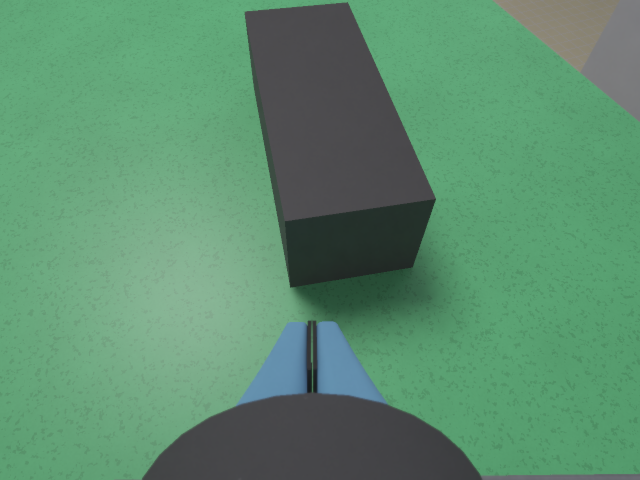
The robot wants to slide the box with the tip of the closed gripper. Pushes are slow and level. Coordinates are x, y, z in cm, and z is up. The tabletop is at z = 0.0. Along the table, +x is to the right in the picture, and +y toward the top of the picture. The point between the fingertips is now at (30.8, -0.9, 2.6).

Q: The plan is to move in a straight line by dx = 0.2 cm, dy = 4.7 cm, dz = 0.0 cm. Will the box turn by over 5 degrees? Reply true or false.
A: false

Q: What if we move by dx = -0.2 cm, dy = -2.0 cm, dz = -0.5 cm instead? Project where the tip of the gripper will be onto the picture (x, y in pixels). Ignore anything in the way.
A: (303, 406)

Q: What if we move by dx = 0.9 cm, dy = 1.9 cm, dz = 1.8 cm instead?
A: (341, 250)
